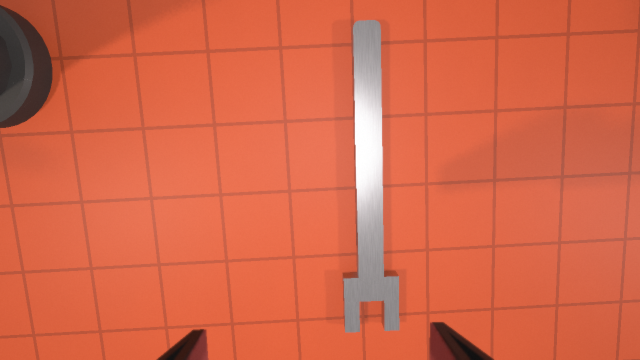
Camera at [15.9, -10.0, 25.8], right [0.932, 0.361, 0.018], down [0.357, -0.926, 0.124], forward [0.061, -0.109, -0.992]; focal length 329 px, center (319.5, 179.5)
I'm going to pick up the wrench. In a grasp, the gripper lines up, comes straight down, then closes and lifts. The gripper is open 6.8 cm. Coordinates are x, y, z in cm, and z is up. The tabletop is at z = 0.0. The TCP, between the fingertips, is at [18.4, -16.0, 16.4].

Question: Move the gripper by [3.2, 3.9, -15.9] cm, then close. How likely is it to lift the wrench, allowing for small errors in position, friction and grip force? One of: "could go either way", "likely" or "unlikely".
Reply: likely

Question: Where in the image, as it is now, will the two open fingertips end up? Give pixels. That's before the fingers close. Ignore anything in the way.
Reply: [328, 191] and [415, 189]

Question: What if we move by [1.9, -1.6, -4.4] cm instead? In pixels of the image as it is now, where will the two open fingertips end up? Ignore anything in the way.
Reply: [267, 334] and [419, 329]

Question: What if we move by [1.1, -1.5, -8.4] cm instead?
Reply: [265, 287] and [384, 283]
